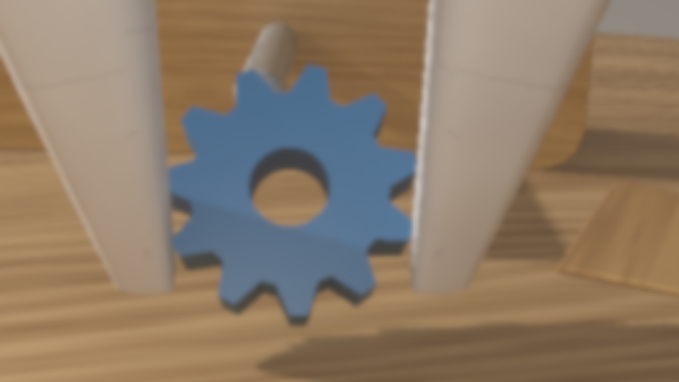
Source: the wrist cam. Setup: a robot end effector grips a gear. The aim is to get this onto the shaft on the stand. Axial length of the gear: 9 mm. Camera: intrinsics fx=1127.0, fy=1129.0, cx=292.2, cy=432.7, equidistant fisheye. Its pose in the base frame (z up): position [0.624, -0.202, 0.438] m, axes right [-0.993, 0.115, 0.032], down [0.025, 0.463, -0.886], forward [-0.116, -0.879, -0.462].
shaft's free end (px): [258, 94]
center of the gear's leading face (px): [289, 206]
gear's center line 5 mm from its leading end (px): [289, 195]
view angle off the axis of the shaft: 11°
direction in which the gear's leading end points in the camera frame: [0.00, 0.03, 1.00]
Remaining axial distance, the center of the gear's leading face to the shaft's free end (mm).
Hard to tell when looking along the axis: about 22 to 38 mm. A side view would help.
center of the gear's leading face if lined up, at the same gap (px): [242, 138]
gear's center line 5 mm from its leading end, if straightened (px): [287, 219]
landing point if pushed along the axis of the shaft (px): [297, 151]
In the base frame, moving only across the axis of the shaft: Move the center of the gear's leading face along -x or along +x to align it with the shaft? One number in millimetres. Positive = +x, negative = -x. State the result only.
5
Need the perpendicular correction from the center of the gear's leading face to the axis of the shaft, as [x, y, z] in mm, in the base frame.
[5.2, -0.8, 7.4]
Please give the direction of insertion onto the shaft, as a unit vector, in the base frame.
[-0.15, -0.99, 0.00]
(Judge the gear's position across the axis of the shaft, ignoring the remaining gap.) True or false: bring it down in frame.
False
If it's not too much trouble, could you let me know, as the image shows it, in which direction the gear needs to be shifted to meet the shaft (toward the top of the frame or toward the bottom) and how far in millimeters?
Toward the top of the frame, 8 mm
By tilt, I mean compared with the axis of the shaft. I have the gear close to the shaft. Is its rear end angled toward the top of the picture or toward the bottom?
Top
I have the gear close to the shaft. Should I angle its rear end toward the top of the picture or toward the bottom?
Bottom
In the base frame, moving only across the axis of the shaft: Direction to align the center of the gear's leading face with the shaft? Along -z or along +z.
+z
